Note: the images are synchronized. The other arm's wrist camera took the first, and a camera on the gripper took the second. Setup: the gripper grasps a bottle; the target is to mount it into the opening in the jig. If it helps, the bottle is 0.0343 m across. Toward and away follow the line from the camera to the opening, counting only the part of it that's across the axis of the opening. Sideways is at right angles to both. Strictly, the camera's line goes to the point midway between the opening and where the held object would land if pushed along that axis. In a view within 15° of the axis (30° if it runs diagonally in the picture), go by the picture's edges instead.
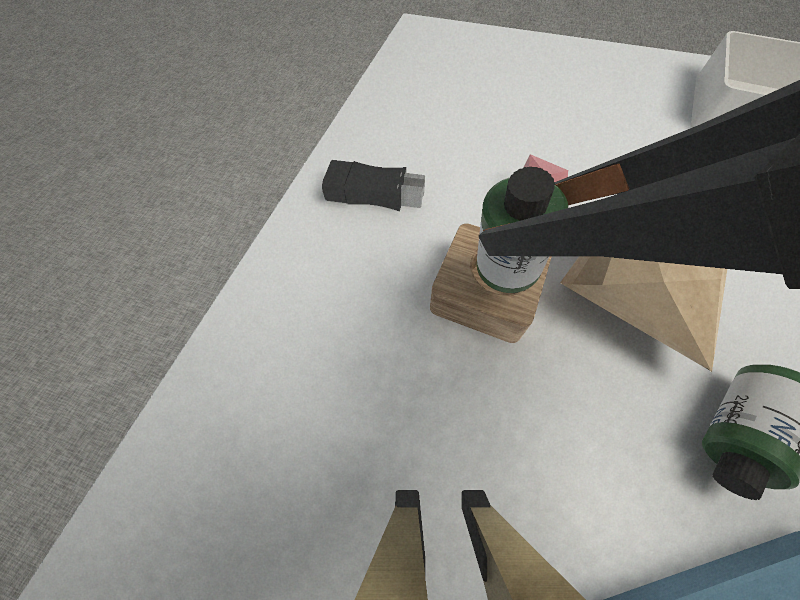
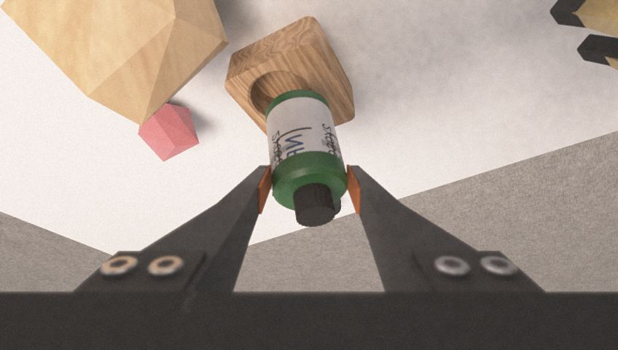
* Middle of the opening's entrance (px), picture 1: (502, 267)
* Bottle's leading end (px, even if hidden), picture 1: (508, 266)
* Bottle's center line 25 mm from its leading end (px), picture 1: (515, 240)
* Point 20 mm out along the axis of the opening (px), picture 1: (511, 247)
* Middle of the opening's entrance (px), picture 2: (281, 99)
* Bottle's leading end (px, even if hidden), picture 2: (297, 112)
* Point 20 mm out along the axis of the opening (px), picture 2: (280, 123)
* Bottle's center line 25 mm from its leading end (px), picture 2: (303, 147)
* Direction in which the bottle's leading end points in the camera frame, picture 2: [-0.14, -0.80, 0.59]
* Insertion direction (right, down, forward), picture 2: [0.00, -0.80, 0.61]
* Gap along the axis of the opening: 18.8 mm
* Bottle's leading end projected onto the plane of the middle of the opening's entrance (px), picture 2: (298, 89)
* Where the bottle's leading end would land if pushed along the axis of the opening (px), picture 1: (500, 283)

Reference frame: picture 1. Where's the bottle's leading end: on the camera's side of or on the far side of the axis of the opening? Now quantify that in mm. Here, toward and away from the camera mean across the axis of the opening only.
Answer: 11.7 mm to the camera's side

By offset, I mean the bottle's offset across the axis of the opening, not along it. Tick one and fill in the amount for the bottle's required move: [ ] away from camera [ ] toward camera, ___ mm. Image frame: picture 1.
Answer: Away from camera, 11.7 mm

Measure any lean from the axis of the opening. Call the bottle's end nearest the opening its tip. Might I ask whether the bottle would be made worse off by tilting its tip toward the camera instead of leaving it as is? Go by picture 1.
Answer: No

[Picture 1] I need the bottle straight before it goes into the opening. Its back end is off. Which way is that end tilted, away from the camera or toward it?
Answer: Toward the camera.

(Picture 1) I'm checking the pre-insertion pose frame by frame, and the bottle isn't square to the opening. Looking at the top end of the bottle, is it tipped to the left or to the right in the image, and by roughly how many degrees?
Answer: To the left, about 4°

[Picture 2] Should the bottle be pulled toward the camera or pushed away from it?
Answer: pushed

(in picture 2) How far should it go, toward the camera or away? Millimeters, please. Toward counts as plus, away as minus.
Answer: -7.9 mm
